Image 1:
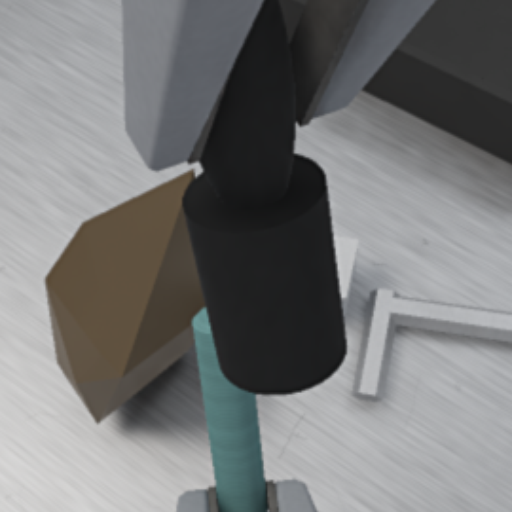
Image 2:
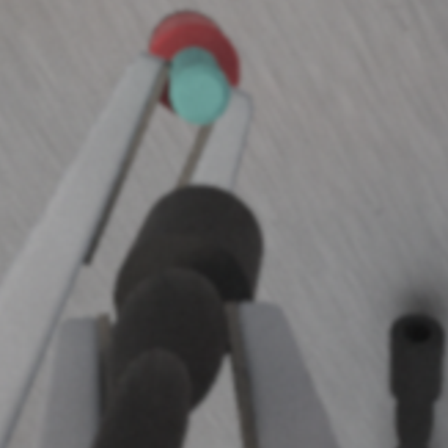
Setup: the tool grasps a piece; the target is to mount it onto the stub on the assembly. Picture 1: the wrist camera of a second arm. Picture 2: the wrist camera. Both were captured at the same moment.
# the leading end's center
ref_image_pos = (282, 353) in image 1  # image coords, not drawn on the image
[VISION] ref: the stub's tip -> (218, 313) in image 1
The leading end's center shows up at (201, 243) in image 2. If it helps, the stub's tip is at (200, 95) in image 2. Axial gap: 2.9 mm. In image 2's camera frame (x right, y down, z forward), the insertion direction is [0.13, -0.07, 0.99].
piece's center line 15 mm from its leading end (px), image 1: (260, 232)
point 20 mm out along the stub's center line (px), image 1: (198, 150)
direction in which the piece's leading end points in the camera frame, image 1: [0.24, 0.75, 0.62]
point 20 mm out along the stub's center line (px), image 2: (206, 113)
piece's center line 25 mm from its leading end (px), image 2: (176, 319)
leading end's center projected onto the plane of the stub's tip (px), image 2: (200, 238)
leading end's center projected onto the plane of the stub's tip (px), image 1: (284, 377)
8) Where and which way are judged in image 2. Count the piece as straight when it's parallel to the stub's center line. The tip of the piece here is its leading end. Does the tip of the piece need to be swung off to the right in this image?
No.
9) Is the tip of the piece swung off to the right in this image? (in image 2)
Yes.
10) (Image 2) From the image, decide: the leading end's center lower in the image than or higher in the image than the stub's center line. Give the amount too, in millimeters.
15.2 mm lower
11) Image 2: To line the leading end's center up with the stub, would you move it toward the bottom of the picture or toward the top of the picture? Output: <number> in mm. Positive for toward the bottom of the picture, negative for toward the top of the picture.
-15.2
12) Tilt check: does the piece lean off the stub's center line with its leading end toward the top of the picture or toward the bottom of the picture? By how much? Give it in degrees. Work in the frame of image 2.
5.5 deg up
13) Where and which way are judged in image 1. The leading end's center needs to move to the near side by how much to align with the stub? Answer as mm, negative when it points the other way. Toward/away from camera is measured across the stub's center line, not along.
-13.9
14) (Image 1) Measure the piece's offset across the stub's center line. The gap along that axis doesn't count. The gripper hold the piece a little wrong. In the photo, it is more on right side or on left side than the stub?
Right side
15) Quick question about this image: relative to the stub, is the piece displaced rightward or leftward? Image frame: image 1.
It's displaced rightward.
